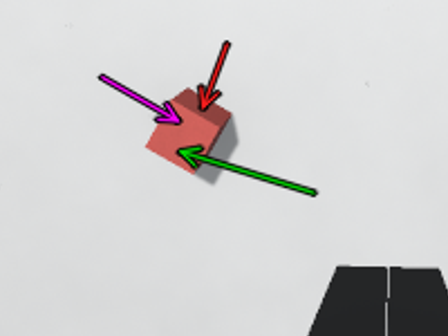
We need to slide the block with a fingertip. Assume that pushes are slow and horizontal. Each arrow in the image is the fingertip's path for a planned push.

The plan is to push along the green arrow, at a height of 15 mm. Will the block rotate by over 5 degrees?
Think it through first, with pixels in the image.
The push goes from [314, 192] to [180, 151].
In the image, it goes mostly left.
The center of mass is at [190, 129].
The push's line passes below the center of mass.
Pushing left, below the center of mass, turns it clockwise.
Answer: Yes.
